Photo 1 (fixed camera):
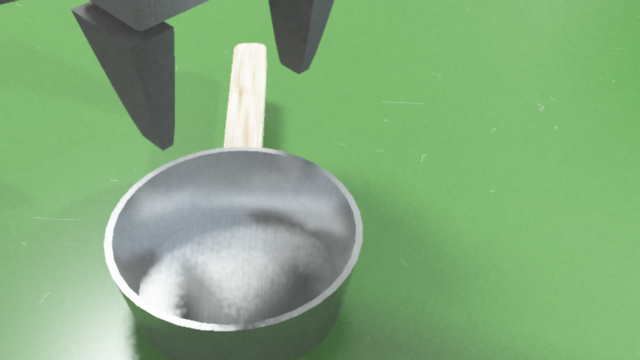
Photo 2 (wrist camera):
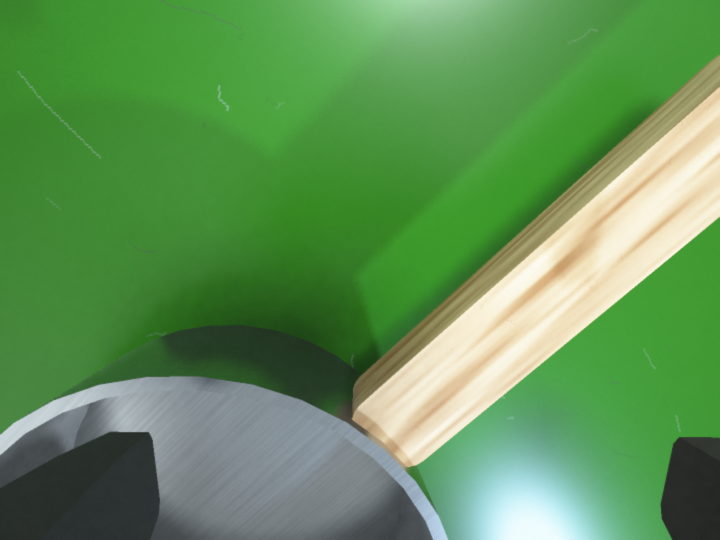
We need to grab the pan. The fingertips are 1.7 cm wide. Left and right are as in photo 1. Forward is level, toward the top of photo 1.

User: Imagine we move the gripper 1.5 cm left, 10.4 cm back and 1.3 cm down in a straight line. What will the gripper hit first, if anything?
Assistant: Nothing
